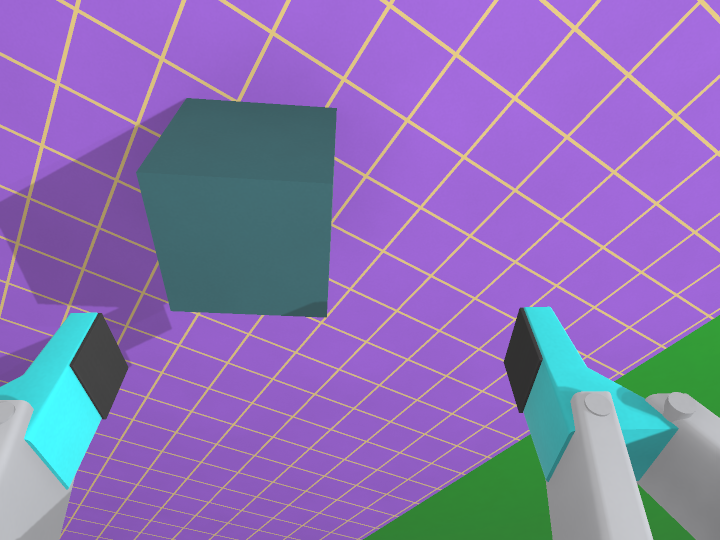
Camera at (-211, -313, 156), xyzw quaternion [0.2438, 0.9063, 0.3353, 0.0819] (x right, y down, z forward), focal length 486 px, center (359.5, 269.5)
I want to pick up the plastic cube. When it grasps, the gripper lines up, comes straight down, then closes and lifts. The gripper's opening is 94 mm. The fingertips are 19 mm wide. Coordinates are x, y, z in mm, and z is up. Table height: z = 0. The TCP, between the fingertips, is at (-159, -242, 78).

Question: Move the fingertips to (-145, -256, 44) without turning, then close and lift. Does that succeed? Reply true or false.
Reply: true

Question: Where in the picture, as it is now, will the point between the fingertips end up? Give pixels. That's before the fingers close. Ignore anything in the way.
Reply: (253, 236)

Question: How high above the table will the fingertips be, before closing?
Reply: 44 mm

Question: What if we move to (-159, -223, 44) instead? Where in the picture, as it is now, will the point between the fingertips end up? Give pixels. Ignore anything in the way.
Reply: (354, 293)

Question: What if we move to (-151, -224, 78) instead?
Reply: (327, 388)

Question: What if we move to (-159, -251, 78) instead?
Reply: (293, 316)

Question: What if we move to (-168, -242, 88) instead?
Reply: (349, 357)

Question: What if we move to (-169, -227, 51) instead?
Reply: (377, 285)

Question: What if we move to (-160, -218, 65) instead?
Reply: (367, 351)

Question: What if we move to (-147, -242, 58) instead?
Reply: (281, 299)

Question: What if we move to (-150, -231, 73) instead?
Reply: (308, 358)
